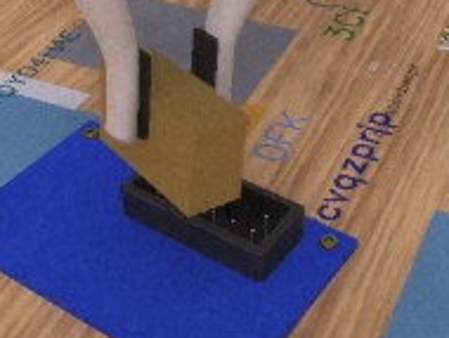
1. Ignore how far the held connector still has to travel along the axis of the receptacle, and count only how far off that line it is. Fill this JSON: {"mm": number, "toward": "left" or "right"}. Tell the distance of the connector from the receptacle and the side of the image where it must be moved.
{"mm": 10.2, "toward": "right"}
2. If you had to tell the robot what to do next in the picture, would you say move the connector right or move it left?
I'd say move it right.
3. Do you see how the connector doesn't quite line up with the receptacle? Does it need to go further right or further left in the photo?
It needs to go further right.
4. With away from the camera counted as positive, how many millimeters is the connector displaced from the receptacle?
-4.0 mm
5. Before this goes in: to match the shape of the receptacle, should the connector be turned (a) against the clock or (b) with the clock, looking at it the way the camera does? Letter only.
a
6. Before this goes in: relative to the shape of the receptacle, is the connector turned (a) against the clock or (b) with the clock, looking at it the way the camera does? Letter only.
b
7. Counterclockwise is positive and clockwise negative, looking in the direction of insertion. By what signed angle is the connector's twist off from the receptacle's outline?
-17°
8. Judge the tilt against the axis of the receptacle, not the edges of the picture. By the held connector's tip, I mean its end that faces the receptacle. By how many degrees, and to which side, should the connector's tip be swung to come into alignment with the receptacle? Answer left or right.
7 degrees, right
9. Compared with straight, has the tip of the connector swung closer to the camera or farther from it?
closer
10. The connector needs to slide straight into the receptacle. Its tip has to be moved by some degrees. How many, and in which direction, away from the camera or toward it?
8 degrees, away from the camera.
